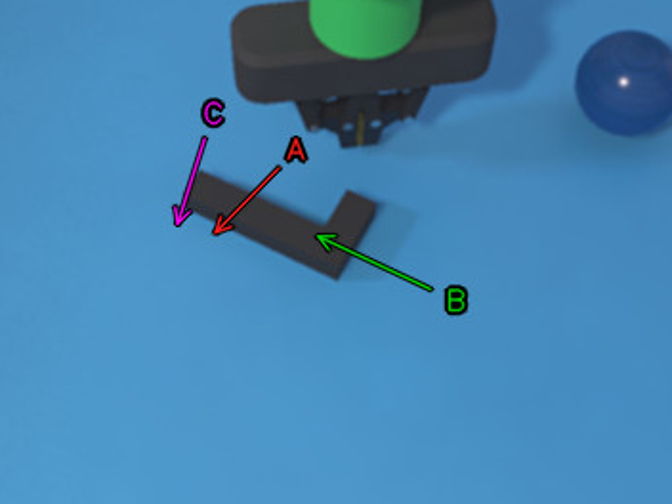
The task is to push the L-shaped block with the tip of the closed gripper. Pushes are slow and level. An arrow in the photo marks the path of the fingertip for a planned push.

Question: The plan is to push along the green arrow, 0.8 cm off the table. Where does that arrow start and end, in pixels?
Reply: From [430, 289] to [318, 236]

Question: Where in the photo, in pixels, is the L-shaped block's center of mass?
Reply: [285, 223]

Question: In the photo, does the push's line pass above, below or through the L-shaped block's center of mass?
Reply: Through it

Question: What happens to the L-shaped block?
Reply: It slides along with almost no turn.
